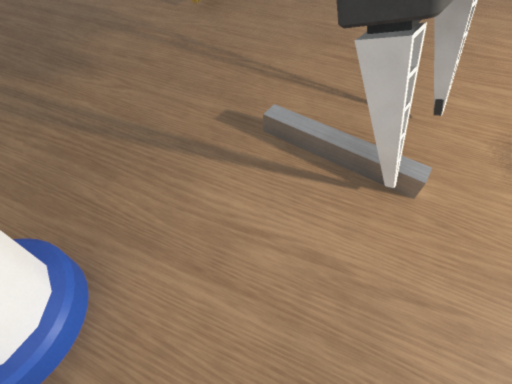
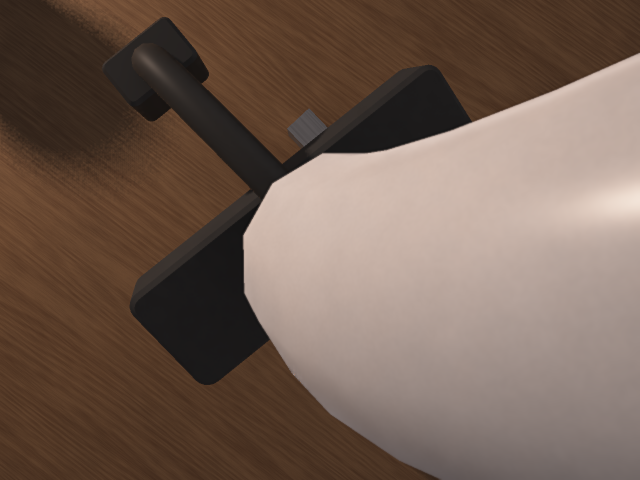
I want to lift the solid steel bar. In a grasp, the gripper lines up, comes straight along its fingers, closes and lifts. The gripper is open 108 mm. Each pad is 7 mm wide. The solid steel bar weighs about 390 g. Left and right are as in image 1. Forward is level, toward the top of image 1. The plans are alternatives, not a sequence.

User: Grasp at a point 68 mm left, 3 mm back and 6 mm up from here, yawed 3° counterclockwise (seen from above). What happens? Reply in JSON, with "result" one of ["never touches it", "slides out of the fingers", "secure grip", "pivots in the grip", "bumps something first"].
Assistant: {"result": "secure grip"}

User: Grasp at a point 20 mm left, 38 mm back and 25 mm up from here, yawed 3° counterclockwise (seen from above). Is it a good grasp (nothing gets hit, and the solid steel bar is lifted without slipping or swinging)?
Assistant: No

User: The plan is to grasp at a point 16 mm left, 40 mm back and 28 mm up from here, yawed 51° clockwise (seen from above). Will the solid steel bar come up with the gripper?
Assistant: No

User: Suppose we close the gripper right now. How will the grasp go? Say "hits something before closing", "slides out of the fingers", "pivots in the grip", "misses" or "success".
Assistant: pivots in the grip

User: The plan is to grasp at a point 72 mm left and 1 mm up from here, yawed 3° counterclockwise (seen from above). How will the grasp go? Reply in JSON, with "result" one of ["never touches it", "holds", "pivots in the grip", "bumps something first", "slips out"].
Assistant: {"result": "holds"}
